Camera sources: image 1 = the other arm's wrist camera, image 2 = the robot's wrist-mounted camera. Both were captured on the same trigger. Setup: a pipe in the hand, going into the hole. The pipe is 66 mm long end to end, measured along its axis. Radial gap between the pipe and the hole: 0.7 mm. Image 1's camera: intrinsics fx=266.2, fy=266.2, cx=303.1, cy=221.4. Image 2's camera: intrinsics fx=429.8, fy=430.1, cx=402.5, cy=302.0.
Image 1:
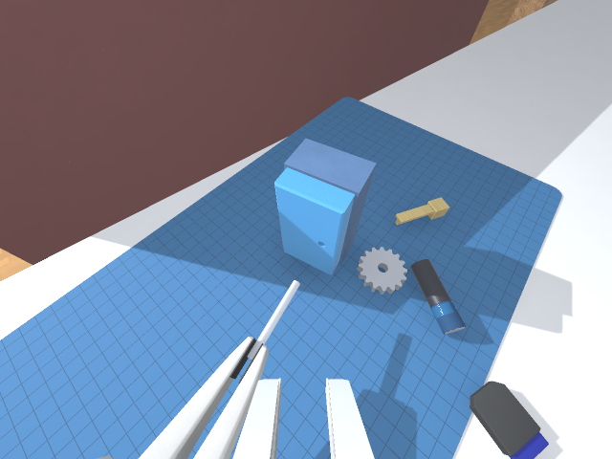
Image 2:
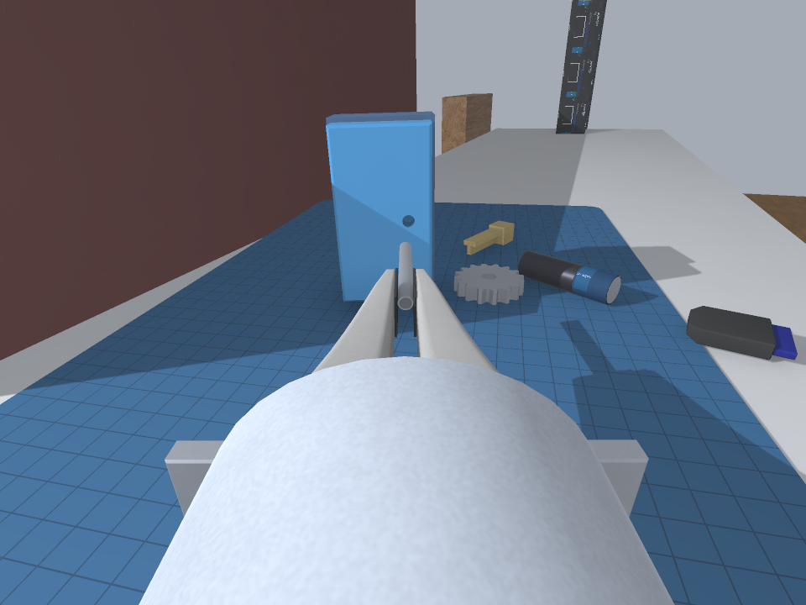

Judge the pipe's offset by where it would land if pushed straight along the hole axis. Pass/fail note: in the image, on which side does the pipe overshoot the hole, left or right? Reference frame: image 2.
Left
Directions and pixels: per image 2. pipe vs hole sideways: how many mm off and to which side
2 mm, left
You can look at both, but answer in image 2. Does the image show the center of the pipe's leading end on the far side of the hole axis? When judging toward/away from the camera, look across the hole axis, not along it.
Yes
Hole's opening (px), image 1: [321, 244]
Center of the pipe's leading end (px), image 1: [296, 282]
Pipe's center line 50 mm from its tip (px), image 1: [262, 338]
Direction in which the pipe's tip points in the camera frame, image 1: [0.49, -0.72, 0.50]
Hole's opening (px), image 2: [408, 221]
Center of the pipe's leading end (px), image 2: [405, 247]
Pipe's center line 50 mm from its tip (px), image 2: [405, 286]
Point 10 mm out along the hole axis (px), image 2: [408, 225]
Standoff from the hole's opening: 41 mm
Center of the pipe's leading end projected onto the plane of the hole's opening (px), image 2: [405, 225]
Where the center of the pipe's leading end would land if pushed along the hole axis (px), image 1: [319, 244]
